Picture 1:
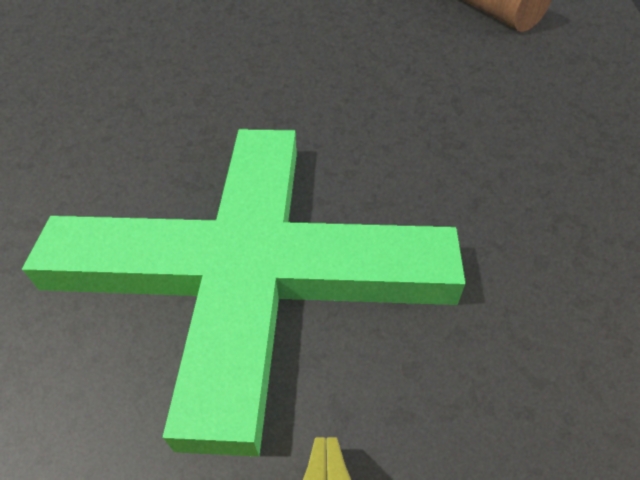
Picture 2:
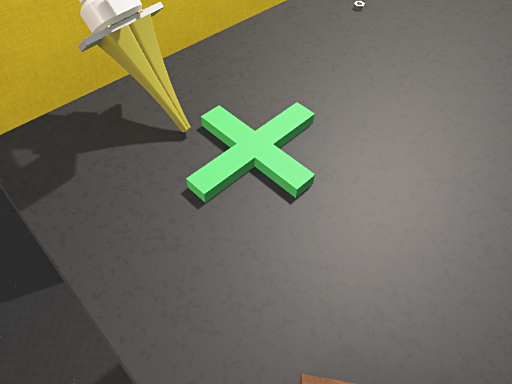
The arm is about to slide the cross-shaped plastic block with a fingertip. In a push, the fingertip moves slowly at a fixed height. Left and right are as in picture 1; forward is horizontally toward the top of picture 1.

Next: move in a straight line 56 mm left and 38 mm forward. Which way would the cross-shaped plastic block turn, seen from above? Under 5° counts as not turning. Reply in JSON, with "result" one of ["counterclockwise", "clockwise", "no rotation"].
{"result": "clockwise"}

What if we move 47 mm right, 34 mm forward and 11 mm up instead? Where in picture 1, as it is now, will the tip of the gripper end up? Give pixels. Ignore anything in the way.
[481, 326]

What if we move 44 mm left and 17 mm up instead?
[150, 437]
